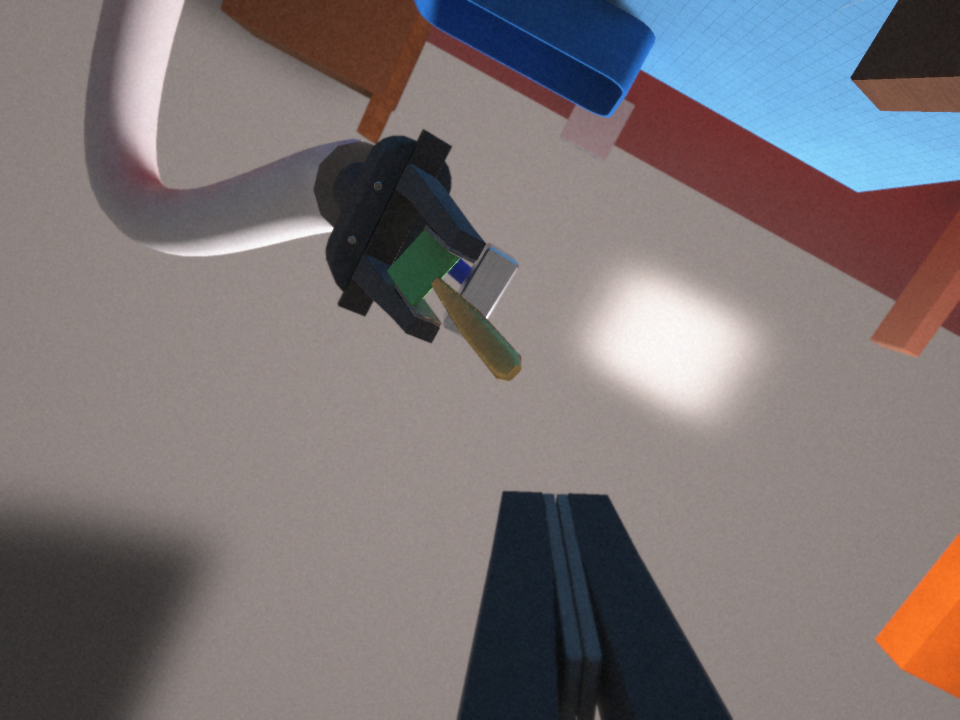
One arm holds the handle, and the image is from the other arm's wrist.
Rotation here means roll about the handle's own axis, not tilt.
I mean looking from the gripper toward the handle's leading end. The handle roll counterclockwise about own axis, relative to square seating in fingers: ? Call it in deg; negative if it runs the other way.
16
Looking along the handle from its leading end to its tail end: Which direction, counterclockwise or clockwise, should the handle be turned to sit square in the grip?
counterclockwise
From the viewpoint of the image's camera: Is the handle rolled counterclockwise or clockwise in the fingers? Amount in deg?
clockwise, 16°
